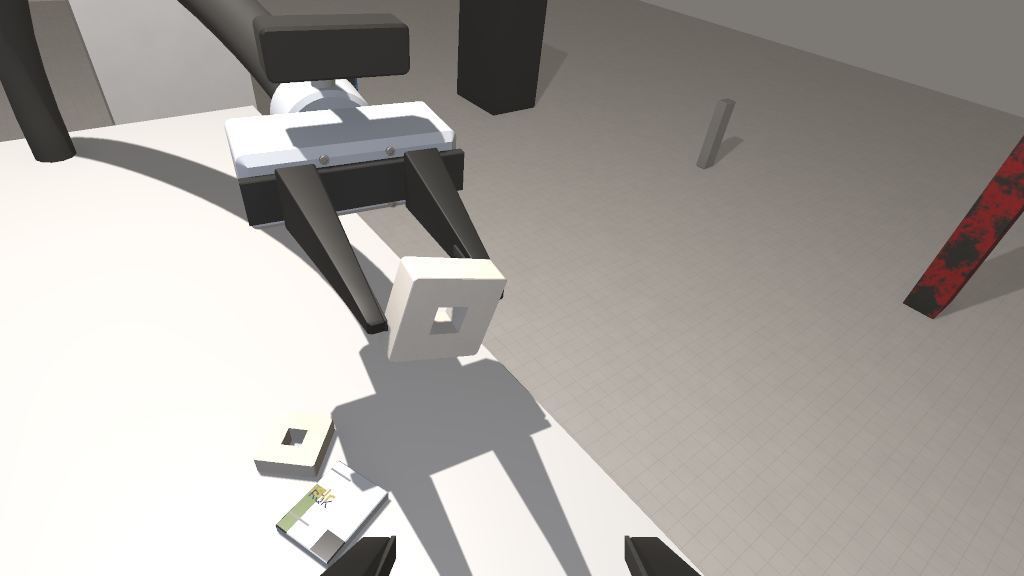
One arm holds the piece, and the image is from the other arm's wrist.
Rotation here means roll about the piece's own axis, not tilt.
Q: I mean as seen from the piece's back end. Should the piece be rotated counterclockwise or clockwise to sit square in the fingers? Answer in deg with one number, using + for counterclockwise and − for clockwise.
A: -17
